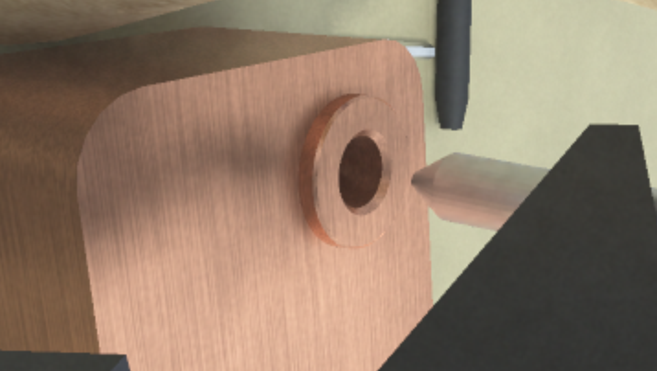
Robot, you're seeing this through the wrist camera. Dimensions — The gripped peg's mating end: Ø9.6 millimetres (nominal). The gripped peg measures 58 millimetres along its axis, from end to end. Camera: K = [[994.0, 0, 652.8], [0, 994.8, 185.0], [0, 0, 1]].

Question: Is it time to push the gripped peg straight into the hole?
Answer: Not yet. Tilt the gripped peg's tail end 3° up in the image, pivoting on its leading end. Then slide it straight in.
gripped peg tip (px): (416, 179)
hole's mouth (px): (366, 172)
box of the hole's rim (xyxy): [342, 136, 387, 208]
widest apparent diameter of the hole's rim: 73 px
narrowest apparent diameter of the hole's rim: 44 px
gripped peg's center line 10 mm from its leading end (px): (478, 191)
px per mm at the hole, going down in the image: 7.0
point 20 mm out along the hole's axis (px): (489, 188)
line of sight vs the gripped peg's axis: 57°
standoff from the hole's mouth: 8.6 mm
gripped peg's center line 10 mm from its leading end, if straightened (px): (479, 187)
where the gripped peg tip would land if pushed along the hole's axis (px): (365, 173)
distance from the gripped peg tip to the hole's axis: 0.2 mm
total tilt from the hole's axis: 3°
